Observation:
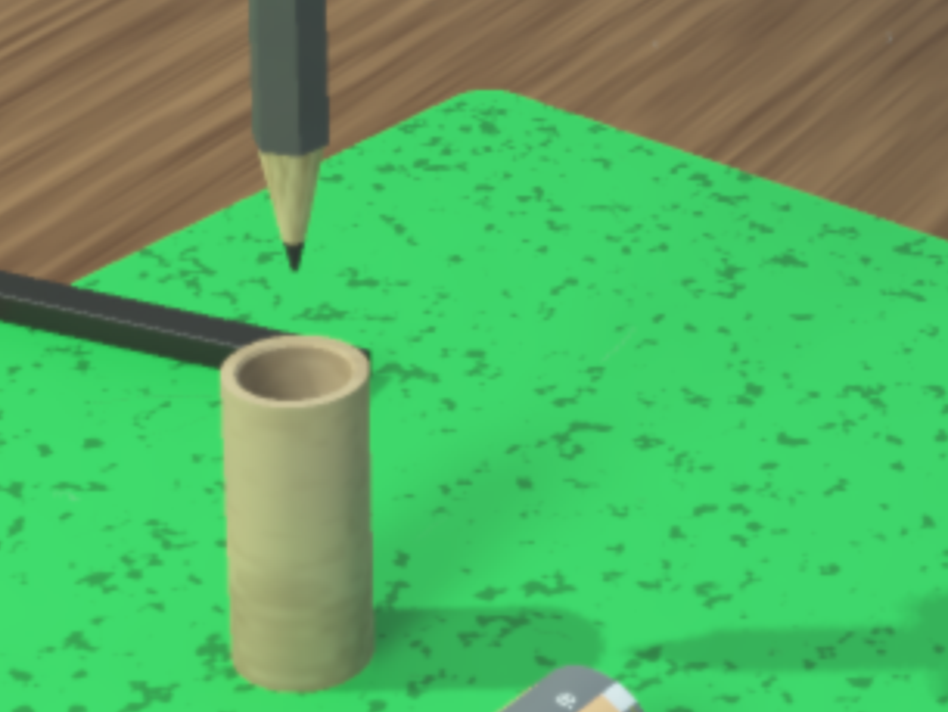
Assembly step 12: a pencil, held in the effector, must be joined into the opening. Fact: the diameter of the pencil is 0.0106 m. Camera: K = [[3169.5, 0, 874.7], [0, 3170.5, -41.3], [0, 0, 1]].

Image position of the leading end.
[294, 270]

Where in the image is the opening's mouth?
[295, 370]

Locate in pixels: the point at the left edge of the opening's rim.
[237, 373]

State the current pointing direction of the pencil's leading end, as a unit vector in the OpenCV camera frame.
[-0.04, 0.92, 0.38]

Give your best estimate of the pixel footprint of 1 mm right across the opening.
7.4

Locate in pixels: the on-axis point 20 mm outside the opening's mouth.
[291, 240]

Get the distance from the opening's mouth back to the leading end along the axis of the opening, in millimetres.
16

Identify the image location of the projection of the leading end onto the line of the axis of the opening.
[291, 264]

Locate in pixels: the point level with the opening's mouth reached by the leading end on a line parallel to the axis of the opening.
[298, 377]

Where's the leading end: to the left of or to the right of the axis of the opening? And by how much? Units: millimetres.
0 mm

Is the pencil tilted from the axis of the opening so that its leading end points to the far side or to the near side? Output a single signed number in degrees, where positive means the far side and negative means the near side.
1

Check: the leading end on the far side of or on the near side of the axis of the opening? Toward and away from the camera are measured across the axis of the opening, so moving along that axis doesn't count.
Near side

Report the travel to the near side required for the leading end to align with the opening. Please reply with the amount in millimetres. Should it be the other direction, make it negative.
-2
